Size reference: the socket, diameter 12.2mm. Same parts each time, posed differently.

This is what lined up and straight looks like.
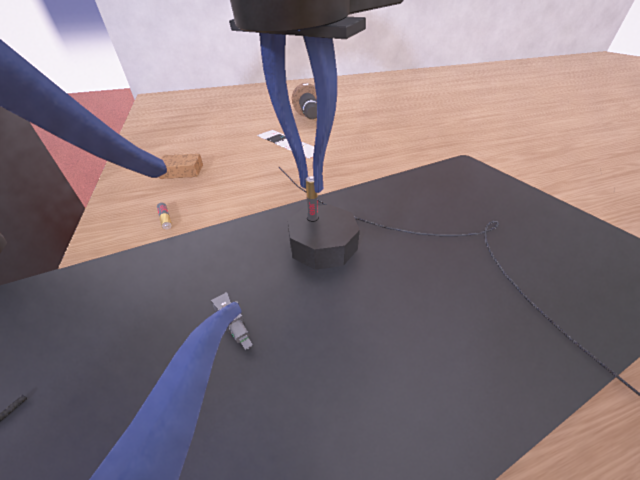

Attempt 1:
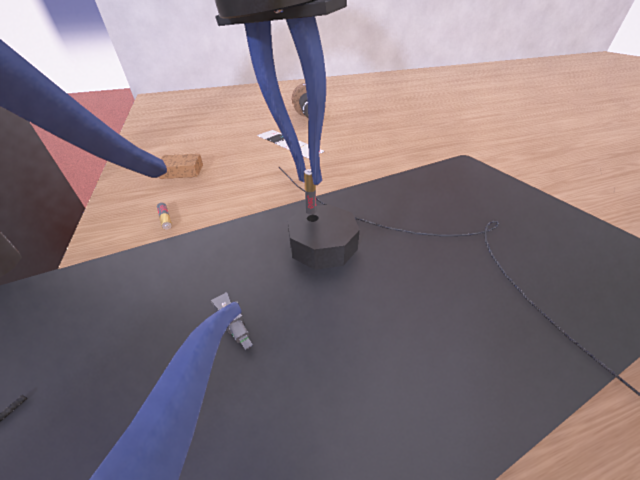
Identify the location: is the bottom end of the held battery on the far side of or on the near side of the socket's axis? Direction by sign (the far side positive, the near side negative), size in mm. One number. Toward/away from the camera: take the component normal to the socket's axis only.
2
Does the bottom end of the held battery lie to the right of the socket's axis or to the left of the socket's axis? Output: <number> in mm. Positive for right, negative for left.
-1
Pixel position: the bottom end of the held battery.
(311,211)

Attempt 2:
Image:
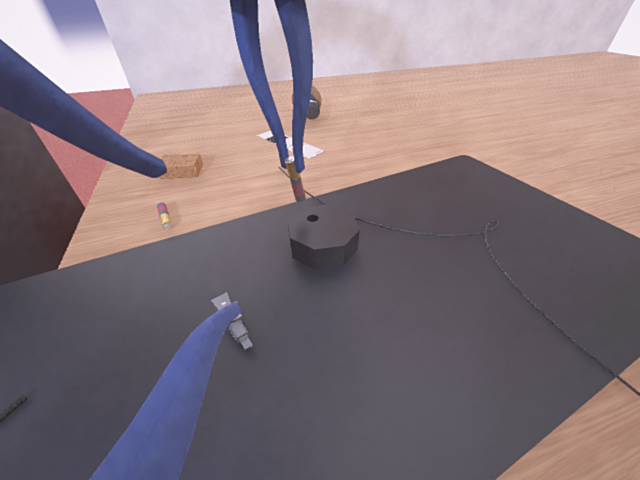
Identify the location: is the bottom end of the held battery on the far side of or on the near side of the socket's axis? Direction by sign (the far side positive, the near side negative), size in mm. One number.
8
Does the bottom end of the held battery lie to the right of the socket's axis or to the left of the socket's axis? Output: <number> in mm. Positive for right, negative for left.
-11
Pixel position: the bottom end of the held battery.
(300,199)

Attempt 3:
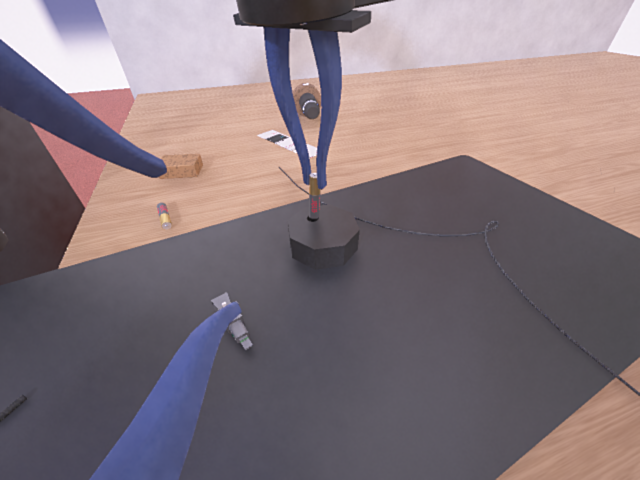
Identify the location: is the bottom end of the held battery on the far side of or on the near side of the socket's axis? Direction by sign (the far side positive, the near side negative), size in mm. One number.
-1
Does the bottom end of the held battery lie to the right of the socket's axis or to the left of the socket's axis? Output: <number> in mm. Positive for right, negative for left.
1
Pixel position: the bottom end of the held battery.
(314,216)
